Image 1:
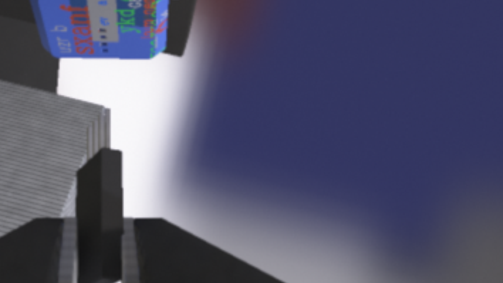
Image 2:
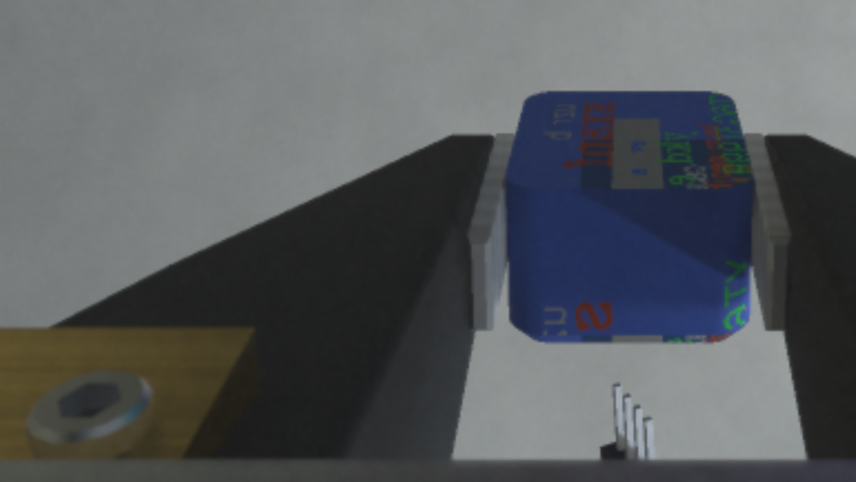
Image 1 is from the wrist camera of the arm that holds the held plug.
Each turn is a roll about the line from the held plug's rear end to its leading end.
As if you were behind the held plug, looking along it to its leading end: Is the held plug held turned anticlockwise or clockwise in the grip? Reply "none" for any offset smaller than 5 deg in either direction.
Clockwise
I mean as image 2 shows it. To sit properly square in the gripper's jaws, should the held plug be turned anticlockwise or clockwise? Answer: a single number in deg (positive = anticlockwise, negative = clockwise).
-22
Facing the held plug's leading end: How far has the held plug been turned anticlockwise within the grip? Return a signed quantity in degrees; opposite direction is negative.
22
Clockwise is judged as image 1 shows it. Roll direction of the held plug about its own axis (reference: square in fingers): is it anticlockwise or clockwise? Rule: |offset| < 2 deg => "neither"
Clockwise
